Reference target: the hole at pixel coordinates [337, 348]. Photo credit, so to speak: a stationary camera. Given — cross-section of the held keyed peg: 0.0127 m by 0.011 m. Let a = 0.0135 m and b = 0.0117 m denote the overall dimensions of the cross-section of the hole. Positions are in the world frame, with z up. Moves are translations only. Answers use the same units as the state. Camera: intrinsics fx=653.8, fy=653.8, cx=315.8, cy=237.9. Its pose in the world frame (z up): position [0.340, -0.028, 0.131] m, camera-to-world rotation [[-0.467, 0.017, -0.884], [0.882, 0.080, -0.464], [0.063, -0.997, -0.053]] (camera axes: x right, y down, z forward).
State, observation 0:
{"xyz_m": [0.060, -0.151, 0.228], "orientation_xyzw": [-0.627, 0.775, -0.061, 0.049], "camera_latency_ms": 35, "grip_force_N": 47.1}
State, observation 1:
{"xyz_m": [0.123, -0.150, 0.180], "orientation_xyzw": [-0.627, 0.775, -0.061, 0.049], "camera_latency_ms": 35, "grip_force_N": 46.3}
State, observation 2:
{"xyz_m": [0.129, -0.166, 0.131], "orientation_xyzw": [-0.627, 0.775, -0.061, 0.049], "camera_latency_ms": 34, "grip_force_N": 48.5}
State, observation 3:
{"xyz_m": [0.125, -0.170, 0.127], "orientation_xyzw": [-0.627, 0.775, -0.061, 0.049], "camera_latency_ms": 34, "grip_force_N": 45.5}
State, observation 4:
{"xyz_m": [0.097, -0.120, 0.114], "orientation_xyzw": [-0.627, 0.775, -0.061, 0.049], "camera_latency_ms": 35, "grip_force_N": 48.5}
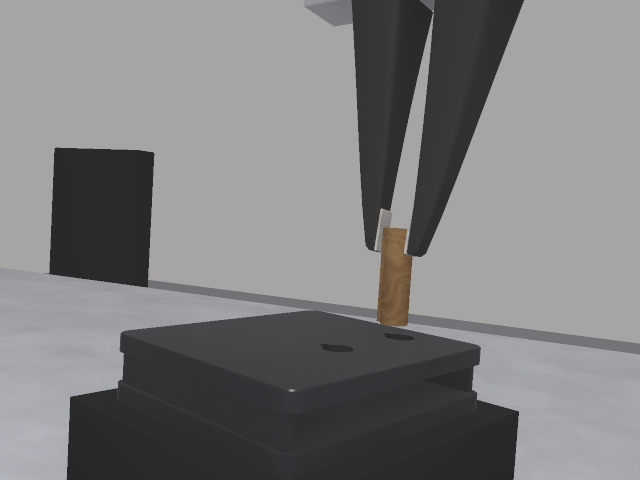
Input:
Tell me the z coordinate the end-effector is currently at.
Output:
0.114
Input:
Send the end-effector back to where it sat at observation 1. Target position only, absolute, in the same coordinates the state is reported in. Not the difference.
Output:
[0.123, -0.150, 0.180]
